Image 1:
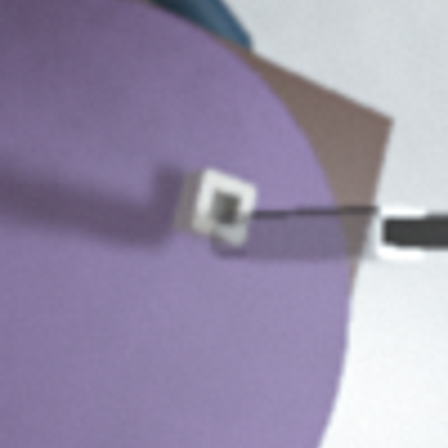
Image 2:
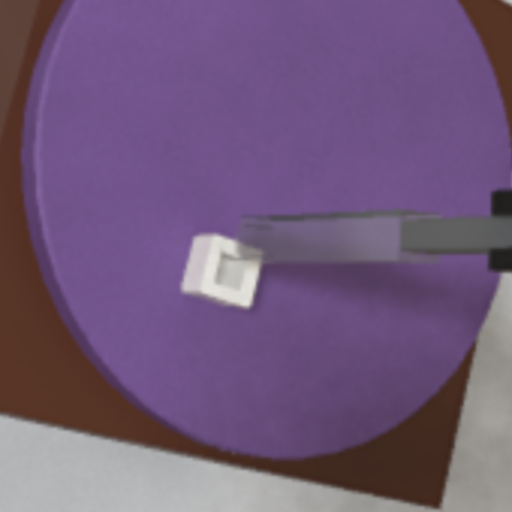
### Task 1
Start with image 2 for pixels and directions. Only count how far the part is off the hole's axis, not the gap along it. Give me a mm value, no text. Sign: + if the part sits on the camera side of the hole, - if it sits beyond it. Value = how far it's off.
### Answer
-1.8
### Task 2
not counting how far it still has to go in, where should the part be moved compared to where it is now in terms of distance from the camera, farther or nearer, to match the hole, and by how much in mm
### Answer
nearer, 1.8 mm
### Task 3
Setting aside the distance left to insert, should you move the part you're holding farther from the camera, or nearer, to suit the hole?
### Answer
Nearer
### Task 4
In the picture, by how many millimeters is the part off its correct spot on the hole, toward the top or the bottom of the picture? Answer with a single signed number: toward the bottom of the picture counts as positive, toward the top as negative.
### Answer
-4.9 mm
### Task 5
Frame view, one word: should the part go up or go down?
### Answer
down
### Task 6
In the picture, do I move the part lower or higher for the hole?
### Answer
Move it lower in the picture.
